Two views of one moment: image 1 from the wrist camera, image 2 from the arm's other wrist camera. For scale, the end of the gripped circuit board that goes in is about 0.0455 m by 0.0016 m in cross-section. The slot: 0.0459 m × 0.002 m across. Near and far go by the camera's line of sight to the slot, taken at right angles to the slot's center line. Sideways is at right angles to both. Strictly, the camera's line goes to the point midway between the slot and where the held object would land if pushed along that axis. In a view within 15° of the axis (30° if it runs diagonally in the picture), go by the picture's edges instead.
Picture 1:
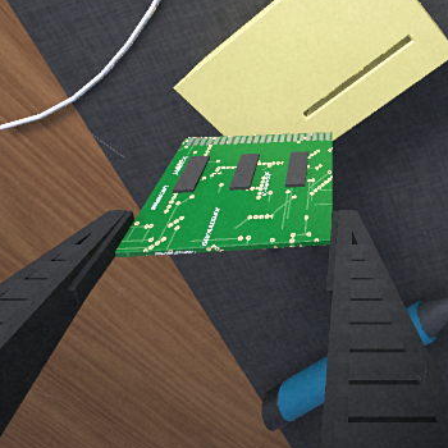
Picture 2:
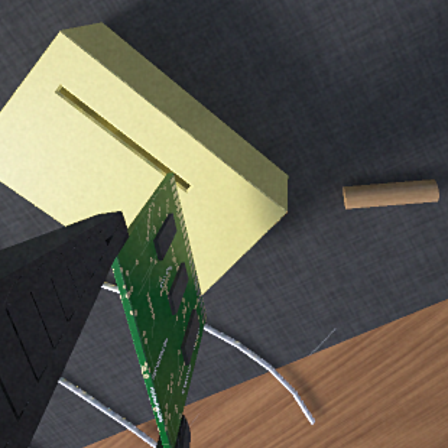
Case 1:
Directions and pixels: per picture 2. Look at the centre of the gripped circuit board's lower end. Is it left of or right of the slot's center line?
Right

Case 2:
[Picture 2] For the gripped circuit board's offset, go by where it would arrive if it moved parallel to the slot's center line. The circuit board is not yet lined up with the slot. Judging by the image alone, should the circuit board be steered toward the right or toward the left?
Toward the left

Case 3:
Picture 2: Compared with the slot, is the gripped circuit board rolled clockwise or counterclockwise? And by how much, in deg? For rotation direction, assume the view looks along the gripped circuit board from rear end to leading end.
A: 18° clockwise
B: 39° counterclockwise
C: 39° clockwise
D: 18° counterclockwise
C

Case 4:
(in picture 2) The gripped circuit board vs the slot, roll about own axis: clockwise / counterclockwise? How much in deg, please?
Clockwise, 39°

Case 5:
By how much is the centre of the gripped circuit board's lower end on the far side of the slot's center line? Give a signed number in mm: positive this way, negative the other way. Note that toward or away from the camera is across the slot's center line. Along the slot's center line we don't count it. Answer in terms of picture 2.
12.6

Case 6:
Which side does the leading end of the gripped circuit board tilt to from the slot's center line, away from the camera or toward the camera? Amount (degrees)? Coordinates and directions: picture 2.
Away, 4°

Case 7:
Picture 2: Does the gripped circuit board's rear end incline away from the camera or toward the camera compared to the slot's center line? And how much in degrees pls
Toward, 4°

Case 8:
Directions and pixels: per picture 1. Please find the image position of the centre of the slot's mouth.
[355, 79]

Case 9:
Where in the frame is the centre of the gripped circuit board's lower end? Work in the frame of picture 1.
[260, 136]

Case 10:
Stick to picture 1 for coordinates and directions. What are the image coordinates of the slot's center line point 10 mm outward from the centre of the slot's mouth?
[355, 93]

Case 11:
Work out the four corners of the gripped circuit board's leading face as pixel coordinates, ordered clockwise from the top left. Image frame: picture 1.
[187, 137], [331, 131], [331, 135], [188, 141]

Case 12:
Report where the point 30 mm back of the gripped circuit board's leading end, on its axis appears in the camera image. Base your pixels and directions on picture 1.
[235, 218]

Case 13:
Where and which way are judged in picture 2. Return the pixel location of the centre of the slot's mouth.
[126, 140]

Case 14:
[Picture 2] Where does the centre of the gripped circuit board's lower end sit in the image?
[188, 247]

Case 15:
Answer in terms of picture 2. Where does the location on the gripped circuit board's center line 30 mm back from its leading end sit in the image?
[155, 329]

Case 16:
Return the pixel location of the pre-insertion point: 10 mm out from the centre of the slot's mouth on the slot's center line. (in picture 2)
[111, 154]

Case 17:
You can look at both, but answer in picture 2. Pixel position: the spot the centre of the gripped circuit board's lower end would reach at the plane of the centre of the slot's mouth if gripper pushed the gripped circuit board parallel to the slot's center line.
[197, 223]

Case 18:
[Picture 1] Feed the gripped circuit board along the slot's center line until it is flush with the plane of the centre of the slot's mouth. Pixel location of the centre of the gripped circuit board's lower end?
[269, 116]

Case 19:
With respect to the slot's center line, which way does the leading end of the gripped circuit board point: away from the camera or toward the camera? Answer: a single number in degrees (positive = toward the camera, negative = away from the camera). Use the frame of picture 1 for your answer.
1

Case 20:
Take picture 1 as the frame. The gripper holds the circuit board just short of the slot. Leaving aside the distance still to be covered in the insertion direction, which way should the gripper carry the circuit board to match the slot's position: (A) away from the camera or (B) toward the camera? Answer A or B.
B

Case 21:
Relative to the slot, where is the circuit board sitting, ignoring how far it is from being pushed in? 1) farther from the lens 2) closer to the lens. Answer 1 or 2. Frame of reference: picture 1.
1
